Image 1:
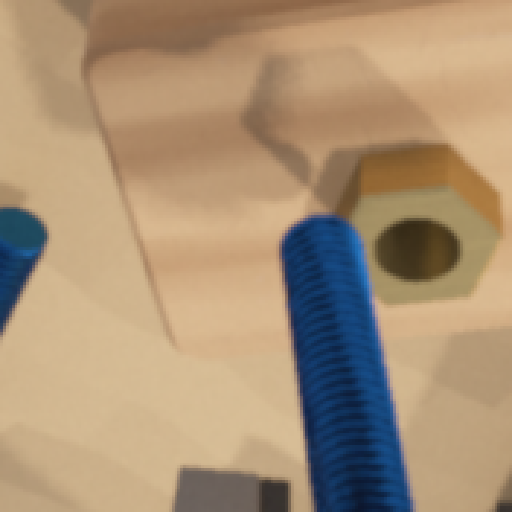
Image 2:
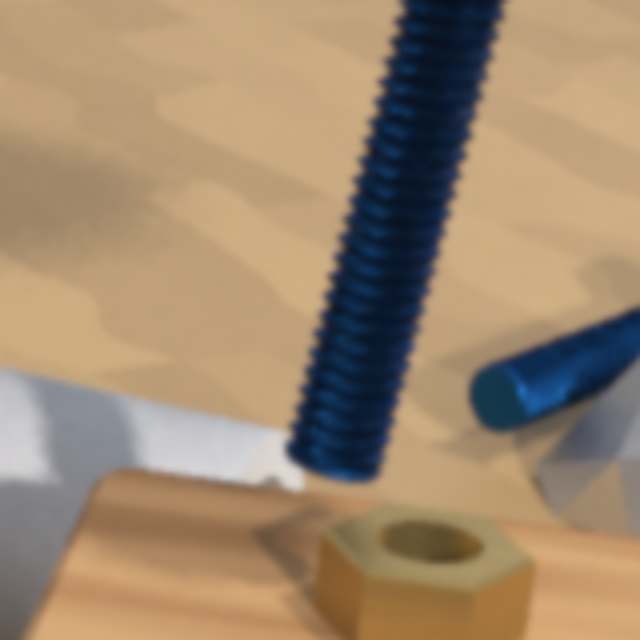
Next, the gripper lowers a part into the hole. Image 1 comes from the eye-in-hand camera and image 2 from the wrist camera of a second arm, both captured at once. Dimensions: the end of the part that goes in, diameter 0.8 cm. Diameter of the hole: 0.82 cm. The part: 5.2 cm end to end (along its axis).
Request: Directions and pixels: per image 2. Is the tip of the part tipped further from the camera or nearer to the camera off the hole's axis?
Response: nearer
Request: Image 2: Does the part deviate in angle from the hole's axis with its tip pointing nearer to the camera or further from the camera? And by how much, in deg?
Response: nearer, 4°
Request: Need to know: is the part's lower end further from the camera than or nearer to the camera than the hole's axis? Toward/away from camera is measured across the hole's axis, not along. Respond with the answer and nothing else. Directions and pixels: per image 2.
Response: further
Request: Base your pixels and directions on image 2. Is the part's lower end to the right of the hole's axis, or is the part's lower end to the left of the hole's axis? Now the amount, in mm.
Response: left, 8.1 mm
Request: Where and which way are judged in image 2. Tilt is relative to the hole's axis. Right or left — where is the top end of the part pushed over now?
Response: It is pushed over to the right.
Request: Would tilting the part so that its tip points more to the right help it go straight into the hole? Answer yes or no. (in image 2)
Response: yes
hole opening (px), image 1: (417, 250)
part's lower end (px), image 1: (320, 246)
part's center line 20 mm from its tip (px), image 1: (342, 383)
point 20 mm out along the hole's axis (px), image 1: (421, 403)
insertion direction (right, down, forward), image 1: [0.10, -0.60, 0.79]
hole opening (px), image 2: (429, 542)
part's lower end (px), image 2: (331, 465)
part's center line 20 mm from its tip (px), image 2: (398, 212)
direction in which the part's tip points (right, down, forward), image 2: [-0.23, 0.87, 0.44]
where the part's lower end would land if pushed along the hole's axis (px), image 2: (326, 503)
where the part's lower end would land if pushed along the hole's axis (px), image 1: (320, 224)
